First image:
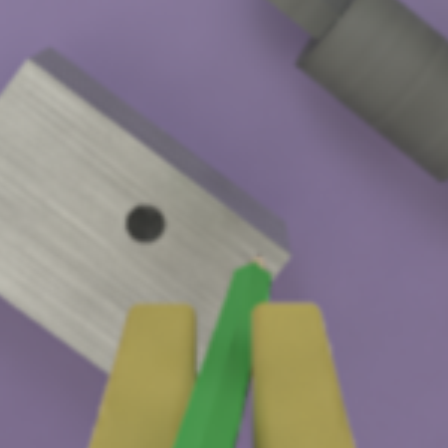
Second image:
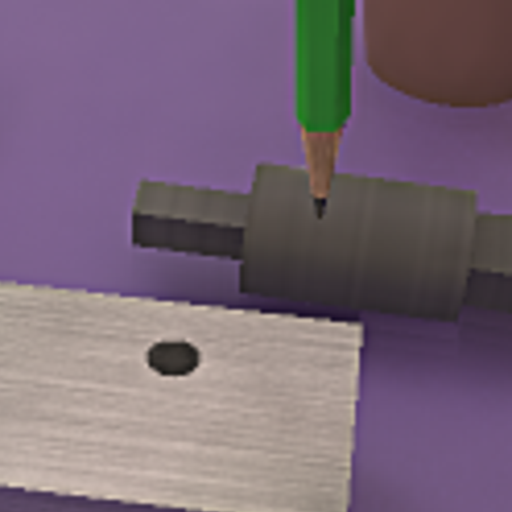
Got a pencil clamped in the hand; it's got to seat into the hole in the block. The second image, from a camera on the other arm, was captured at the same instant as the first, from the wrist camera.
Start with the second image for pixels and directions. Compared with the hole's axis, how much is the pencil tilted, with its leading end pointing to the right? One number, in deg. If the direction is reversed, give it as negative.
5

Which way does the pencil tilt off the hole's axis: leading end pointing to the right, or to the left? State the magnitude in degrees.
5° right

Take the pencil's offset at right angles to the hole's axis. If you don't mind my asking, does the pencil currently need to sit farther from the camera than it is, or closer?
closer

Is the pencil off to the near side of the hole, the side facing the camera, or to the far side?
far
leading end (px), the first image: (259, 256)
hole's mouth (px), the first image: (145, 223)
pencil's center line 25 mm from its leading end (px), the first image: (247, 298)
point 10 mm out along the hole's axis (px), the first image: (140, 237)
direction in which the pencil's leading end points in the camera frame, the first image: [0.09, -0.07, 0.99]
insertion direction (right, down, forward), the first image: [0.00, -0.08, 1.00]
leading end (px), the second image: (319, 217)
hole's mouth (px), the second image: (173, 357)
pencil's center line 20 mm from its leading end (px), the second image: (322, 94)
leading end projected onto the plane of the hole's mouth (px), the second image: (307, 318)
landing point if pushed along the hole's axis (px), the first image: (258, 230)

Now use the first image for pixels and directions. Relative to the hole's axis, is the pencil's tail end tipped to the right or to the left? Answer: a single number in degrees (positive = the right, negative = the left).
-5

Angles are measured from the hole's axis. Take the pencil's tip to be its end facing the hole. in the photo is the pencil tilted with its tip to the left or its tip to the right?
right
